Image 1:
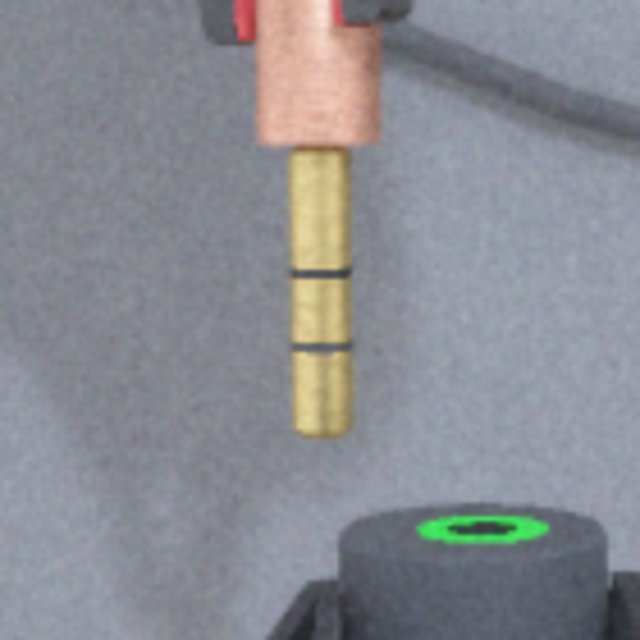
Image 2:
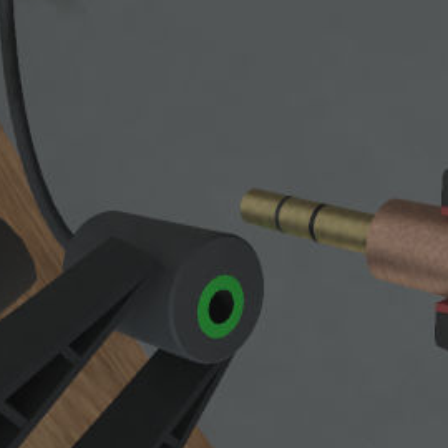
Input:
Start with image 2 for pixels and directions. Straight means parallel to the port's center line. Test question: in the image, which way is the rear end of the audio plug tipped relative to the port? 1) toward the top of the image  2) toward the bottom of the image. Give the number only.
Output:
2

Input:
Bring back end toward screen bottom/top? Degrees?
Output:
Toward screen top, 4°

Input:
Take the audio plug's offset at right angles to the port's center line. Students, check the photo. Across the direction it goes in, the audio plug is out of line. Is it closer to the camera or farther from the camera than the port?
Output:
Closer

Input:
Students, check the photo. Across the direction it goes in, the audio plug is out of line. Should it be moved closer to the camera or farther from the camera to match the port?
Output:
Farther

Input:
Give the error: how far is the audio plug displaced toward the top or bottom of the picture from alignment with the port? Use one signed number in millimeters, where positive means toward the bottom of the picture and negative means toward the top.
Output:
-19.3 mm
